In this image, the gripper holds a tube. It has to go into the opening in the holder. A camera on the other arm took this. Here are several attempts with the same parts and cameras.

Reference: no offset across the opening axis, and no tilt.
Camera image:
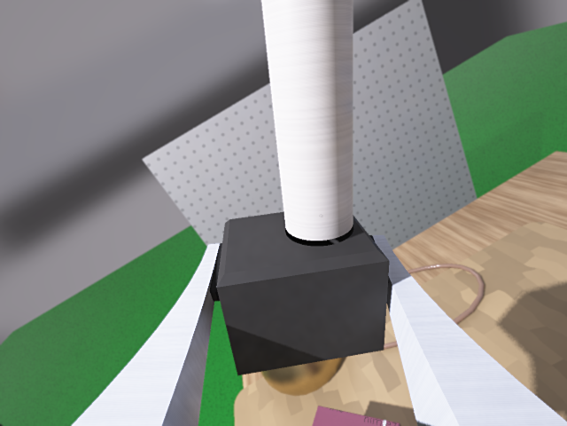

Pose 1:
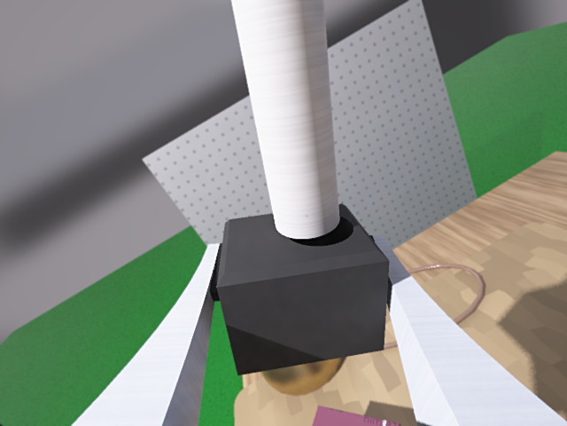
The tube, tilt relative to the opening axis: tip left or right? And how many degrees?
Right, 3 degrees

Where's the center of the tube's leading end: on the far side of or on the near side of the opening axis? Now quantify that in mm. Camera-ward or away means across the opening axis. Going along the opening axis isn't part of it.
Far side, 3.3 mm

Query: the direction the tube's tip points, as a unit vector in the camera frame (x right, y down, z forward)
[0.15, 0.86, 0.48]

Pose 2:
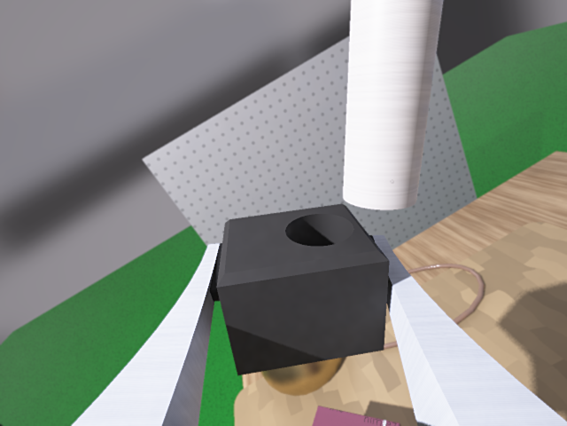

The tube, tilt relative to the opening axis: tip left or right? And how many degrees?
Left, 3 degrees

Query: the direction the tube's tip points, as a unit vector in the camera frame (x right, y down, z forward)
[0.03, 0.93, 0.35]

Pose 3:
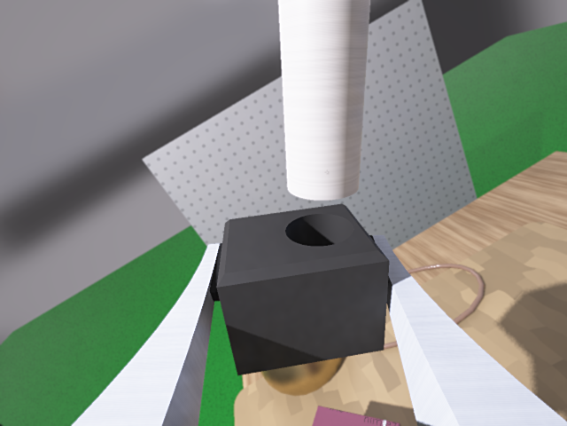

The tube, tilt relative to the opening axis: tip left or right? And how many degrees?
Left, 3 degrees

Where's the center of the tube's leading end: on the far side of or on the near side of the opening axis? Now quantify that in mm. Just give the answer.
Far side, 0.4 mm

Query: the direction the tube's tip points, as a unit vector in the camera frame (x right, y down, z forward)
[0.05, 0.90, 0.44]

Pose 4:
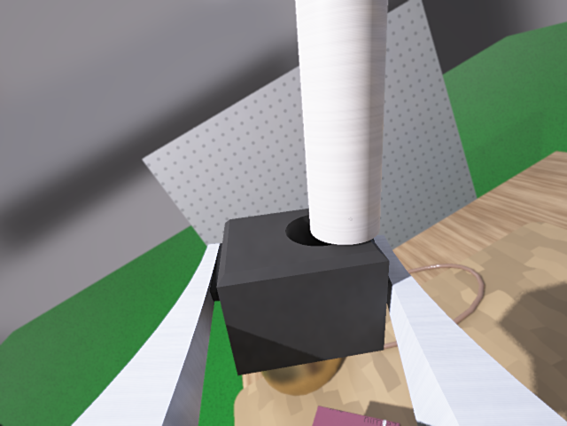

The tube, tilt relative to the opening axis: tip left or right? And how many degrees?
0 degrees

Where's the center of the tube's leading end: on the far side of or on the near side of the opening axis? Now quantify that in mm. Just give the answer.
Near side, 0.9 mm

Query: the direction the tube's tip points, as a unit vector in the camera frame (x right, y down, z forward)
[0.09, 0.92, 0.39]
